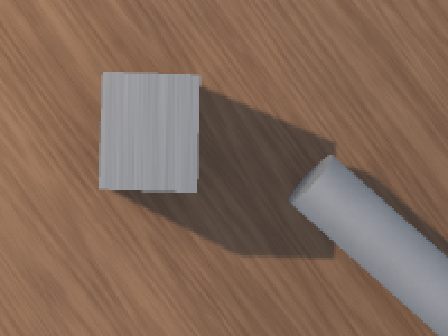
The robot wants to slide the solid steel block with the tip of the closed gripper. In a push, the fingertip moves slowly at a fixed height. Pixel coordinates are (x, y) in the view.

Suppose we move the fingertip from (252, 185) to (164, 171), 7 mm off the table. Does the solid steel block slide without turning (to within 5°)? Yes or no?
No
